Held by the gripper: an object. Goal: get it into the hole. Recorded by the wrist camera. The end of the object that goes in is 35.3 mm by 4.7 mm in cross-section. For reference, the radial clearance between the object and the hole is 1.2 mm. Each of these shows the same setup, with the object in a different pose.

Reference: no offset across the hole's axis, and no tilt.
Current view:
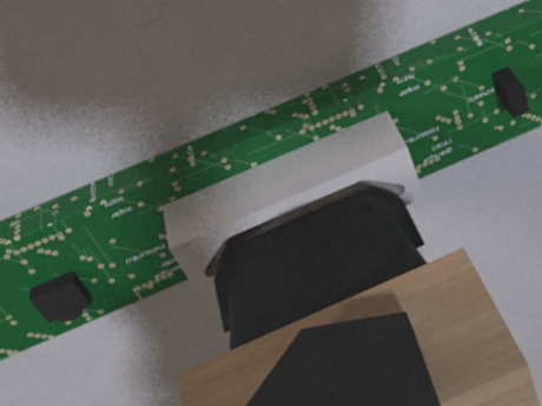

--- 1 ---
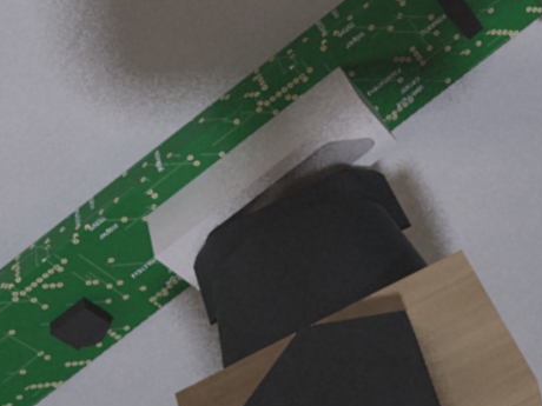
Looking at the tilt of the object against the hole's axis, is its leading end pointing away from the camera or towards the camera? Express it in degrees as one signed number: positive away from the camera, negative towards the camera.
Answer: -10.3
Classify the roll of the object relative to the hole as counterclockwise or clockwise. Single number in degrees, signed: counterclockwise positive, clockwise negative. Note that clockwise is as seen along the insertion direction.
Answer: -14.6
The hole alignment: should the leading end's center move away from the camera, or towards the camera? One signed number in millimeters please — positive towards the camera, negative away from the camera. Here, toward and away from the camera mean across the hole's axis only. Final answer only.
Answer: -1
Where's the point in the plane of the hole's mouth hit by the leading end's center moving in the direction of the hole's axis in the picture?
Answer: (279, 197)
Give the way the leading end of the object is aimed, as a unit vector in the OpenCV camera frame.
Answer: [-0.38, -0.64, 0.66]

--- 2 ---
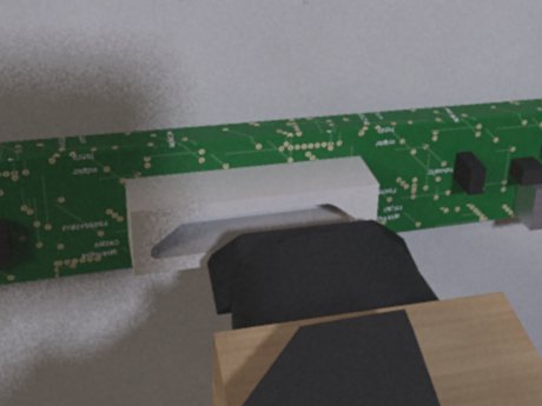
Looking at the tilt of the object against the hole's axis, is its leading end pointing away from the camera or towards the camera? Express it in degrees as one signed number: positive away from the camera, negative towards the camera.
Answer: -7.7
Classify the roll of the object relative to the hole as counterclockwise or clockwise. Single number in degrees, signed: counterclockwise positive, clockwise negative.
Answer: -0.2
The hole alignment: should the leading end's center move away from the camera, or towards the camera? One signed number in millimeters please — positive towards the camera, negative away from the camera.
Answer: 3
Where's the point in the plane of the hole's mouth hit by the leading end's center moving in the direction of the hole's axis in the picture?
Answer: (301, 222)
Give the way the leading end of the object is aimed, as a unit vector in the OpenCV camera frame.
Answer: [-0.31, -0.55, 0.78]

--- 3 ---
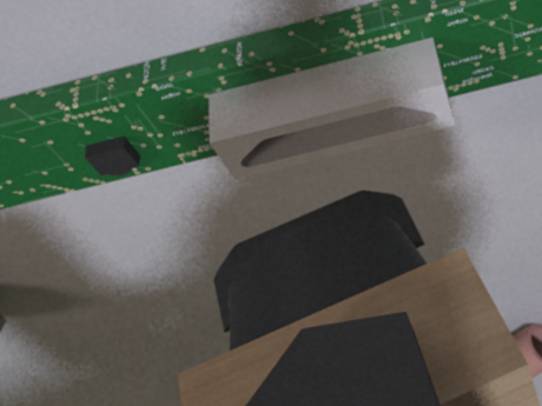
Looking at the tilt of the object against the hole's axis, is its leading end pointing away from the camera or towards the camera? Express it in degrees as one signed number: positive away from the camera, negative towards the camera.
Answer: 16.3
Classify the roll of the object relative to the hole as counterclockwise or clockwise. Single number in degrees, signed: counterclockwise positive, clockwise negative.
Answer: -0.5
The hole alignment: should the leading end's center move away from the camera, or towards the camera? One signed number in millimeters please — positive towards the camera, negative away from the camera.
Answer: 2
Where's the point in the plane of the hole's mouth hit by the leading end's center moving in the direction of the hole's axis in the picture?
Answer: (295, 145)
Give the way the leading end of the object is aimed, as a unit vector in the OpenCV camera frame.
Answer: [-0.31, -0.55, 0.78]

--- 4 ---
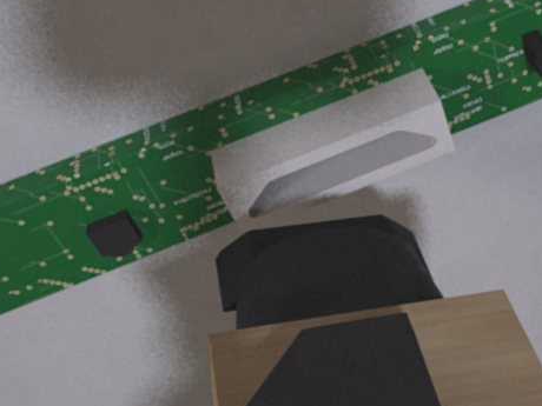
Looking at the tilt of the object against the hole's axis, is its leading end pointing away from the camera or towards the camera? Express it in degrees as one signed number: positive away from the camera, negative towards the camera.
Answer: 0.0
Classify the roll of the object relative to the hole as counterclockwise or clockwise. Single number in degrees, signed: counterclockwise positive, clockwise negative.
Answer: -20.3
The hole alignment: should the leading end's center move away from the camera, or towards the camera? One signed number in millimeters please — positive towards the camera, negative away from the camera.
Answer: 2
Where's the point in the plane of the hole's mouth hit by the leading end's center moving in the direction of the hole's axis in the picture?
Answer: (303, 188)
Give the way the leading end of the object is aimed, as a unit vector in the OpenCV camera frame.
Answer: [-0.27, -0.56, 0.78]

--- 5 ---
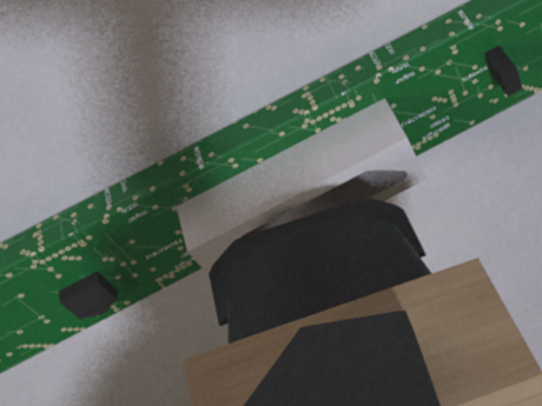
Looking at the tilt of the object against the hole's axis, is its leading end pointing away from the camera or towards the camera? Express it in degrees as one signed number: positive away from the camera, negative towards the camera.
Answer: 6.7
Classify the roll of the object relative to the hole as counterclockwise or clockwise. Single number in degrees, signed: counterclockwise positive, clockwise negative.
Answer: -12.5
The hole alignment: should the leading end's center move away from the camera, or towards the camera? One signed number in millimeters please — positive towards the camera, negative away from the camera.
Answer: -4
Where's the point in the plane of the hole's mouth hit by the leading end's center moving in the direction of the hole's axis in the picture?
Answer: (294, 204)
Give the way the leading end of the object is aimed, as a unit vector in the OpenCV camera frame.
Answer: [-0.31, -0.55, 0.78]

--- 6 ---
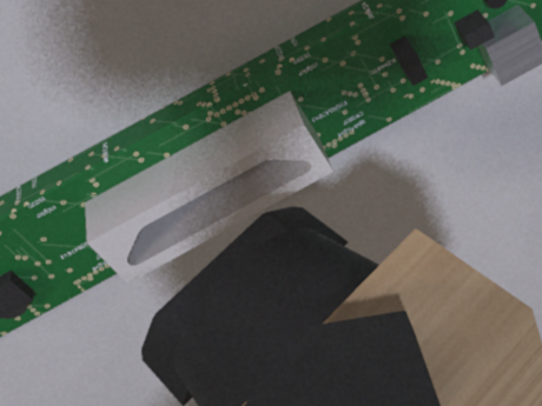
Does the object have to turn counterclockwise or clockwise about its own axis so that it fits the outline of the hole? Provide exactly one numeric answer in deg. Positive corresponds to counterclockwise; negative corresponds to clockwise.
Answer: 2.9
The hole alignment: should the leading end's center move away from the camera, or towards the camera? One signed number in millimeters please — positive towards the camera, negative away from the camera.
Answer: -1
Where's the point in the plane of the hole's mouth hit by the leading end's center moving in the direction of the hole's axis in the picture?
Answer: (201, 203)
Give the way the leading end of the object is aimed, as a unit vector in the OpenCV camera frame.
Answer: [-0.69, -0.40, 0.61]
